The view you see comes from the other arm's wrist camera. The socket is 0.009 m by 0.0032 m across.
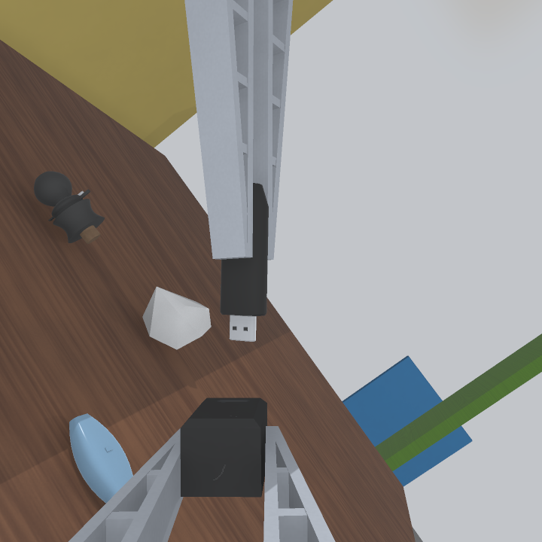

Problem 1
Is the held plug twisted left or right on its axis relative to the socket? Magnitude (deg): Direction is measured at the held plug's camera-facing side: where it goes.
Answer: 29 degrees left
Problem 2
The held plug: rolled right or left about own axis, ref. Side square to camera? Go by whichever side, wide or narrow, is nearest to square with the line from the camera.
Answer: left
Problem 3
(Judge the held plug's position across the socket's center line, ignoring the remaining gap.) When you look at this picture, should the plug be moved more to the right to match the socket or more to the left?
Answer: left
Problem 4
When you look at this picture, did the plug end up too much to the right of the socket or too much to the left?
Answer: right
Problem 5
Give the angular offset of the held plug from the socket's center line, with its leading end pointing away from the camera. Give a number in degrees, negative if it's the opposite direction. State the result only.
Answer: 0
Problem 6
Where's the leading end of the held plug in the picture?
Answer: (242, 340)
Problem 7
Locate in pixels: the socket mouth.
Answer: (233, 400)
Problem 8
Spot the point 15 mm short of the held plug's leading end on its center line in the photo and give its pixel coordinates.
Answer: (243, 285)
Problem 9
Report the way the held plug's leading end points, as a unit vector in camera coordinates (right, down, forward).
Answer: [-0.02, 1.00, -0.05]
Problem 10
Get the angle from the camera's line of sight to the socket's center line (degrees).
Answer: 78
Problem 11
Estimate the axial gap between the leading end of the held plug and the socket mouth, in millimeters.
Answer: 16.3
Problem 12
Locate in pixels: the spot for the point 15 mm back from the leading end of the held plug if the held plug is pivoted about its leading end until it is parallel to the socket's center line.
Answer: (241, 285)
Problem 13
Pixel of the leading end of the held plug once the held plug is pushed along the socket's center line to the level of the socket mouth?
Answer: (243, 400)
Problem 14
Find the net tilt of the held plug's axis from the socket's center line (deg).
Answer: 2
